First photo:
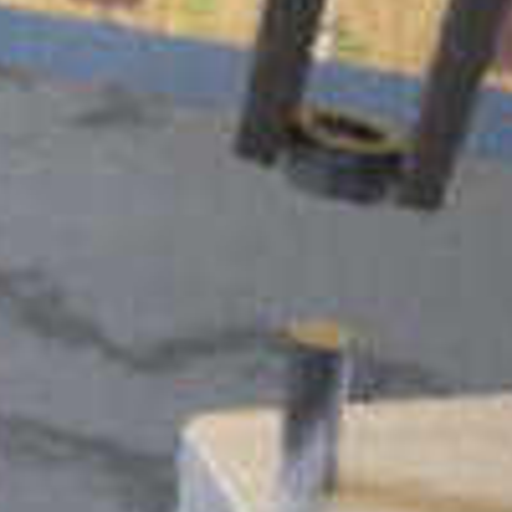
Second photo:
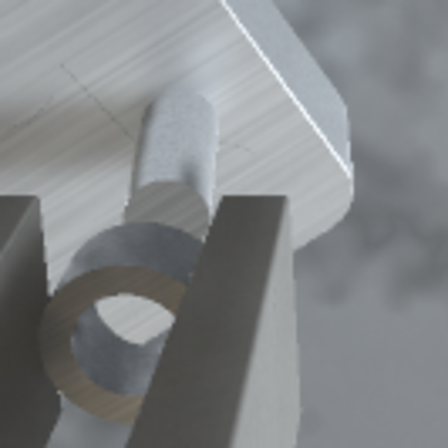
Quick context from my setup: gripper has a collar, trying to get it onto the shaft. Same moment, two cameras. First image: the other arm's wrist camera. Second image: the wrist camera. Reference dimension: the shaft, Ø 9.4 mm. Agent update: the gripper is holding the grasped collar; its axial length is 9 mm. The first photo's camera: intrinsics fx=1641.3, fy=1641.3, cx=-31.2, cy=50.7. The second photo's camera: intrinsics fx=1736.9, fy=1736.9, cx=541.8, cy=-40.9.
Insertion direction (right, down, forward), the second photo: [-0.14, -0.32, 0.94]
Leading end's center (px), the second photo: (149, 298)
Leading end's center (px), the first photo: (334, 182)
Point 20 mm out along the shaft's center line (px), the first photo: (337, 212)
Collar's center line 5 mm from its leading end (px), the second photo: (138, 325)

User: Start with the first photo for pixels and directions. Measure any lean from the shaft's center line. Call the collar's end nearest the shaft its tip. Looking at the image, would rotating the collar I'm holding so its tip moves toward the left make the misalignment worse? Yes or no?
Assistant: Yes
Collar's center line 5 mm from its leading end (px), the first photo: (343, 151)
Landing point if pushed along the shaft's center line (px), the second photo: (167, 176)

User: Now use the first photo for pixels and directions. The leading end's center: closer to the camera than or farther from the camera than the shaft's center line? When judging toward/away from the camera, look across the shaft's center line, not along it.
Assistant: Closer
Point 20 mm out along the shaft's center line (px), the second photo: (153, 310)
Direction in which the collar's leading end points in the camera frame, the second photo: [0.00, -0.32, 0.95]
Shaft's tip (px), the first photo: (322, 334)
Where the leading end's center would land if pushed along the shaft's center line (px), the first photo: (315, 347)
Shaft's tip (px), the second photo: (166, 218)
